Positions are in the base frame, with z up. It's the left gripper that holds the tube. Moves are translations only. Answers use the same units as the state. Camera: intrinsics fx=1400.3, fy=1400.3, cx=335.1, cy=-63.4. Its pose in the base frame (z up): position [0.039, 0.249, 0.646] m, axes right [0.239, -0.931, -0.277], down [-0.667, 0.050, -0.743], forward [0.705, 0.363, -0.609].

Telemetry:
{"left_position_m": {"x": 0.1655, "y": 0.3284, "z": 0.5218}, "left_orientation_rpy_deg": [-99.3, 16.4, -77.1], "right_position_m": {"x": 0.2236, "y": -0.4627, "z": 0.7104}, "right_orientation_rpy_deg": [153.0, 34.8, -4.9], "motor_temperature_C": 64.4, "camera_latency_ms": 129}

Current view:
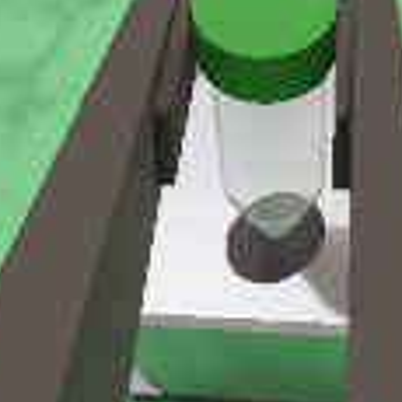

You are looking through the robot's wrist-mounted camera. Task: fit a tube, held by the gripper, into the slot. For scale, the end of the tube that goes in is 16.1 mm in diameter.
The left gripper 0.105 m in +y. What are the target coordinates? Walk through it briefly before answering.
Now at {"x": 0.1655, "y": 0.3284, "z": 0.5218}
Move by {"x": 0.0000, "y": 0.1050, "z": 0.0000}
x: 0.1655 + 0.0000 = 0.1655
y: 0.3284 + 0.1050 = 0.4334
z: 0.5218 + 0.0000 = 0.5218
Answer: {"x": 0.1655, "y": 0.4334, "z": 0.5218}
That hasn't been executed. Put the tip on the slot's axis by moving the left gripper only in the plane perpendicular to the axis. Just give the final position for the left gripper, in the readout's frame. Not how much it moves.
{"x": 0.1654, "y": 0.3297, "z": 0.5218}
